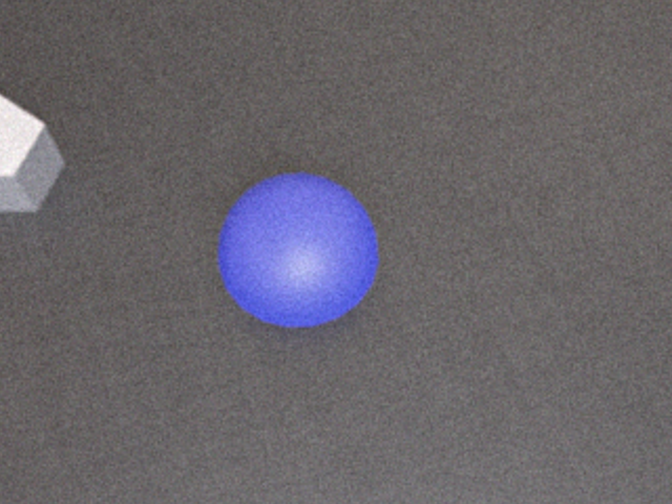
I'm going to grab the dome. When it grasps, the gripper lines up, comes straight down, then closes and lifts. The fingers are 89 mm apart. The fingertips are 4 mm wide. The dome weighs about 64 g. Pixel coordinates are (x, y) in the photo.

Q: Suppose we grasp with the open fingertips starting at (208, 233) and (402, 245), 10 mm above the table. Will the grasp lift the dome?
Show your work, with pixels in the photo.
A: Way in: clear.
The fingers overlap it by 27 mm from their tips.
Width at the pads: 70 mm
Once gripped, the pads press on it about 15° from head-on.
Weight: about 64 g
Center of mass: (297, 238), 3 mm horizontally from the middle of where it's gripped
The pads can hold that.
Answer: Yes.
